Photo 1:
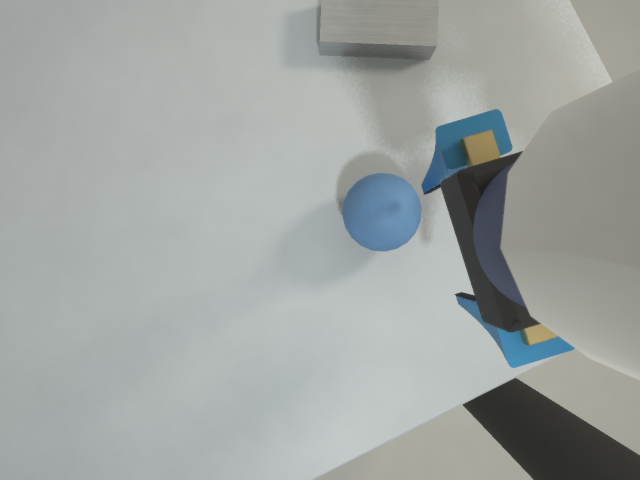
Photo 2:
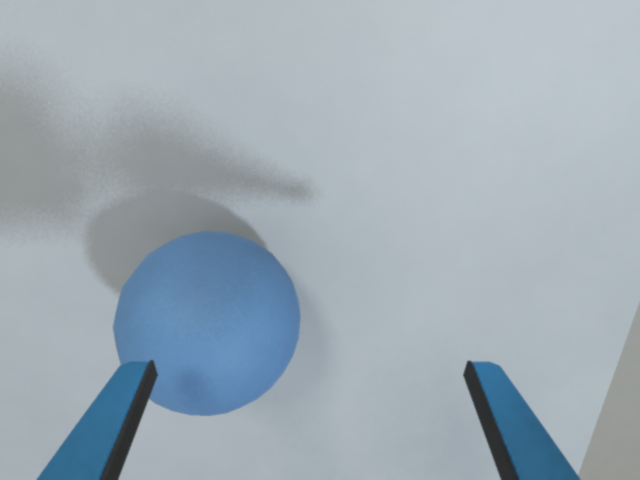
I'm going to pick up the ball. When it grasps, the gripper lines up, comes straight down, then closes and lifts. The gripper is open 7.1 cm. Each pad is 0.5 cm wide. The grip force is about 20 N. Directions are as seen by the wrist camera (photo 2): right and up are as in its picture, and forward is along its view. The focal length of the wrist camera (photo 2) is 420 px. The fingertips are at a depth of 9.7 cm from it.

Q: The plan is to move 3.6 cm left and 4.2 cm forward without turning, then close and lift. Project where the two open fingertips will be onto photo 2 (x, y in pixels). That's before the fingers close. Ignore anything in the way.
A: (96, 328) and (313, 328)

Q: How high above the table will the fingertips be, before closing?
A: 3.8 cm

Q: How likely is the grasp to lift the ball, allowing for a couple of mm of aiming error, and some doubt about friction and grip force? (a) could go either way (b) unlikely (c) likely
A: c

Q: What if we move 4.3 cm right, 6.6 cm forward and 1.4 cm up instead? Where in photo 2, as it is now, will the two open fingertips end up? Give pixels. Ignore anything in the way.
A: (334, 279) and (517, 280)

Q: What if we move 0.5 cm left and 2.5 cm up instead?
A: (135, 258) and (444, 259)

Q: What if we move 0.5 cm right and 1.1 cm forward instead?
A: (194, 354) and (471, 354)
